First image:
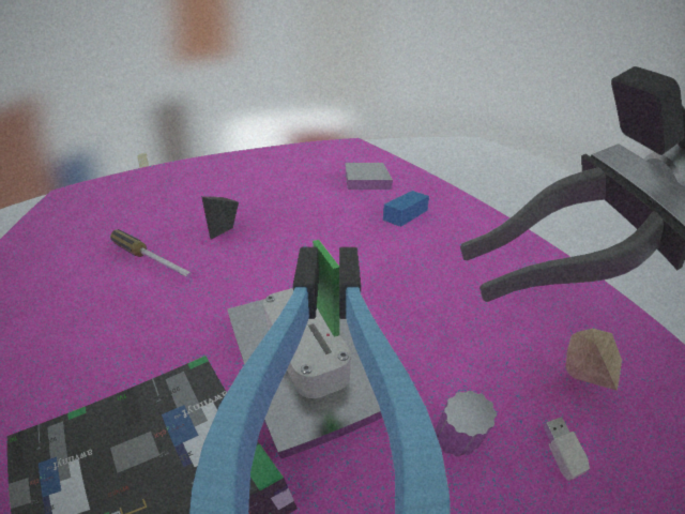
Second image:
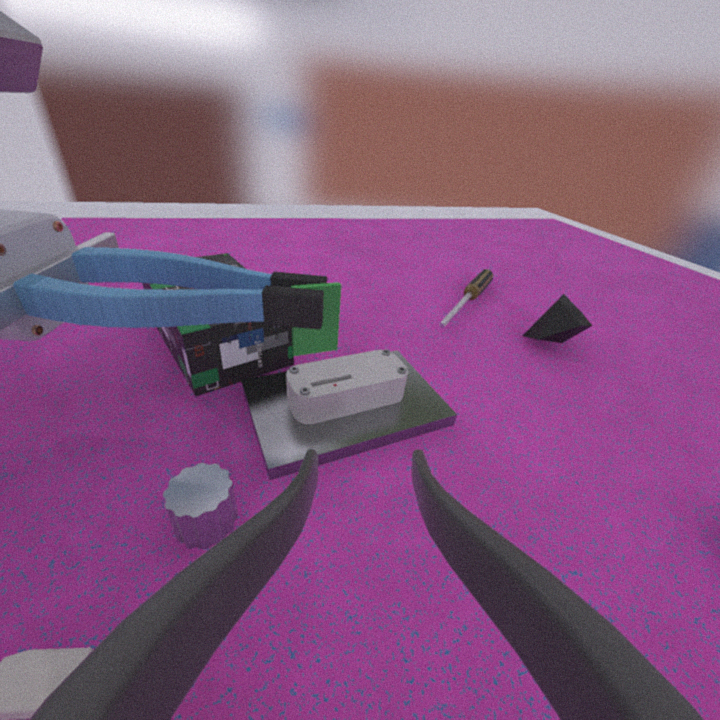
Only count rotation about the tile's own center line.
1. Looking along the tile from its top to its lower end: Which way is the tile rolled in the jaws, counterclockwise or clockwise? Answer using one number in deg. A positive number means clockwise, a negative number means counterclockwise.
-23

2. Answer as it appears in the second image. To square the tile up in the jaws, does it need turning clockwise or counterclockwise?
clockwise

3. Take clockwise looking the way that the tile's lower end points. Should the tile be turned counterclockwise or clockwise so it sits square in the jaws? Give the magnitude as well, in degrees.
clockwise, 23 deg
